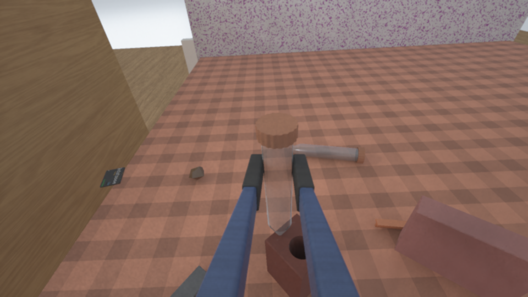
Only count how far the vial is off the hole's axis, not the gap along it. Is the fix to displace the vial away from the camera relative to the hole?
No
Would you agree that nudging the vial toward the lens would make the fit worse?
No
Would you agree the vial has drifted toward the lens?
No
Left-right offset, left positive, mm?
16.4 mm
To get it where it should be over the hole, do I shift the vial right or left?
right
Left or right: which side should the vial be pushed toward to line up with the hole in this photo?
right
